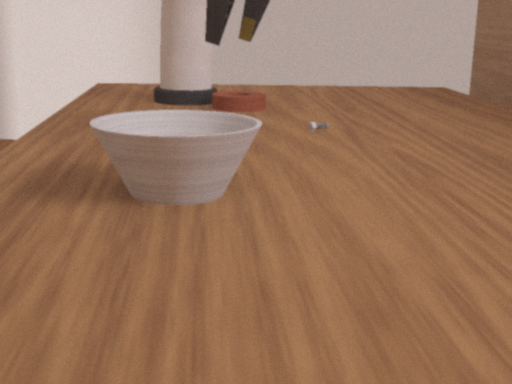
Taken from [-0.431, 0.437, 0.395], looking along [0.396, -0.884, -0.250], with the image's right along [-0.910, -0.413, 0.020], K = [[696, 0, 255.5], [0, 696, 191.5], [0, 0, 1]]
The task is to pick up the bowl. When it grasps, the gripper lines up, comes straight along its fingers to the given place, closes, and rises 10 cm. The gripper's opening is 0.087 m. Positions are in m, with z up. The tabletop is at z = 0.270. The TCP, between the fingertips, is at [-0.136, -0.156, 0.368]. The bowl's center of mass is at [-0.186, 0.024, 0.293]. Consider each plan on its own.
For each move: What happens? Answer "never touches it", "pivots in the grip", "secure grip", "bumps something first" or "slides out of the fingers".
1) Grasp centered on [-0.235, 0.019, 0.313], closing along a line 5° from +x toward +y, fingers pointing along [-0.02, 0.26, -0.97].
pivots in the grip
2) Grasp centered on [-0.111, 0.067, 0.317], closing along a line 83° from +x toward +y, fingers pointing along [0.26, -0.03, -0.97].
never touches it
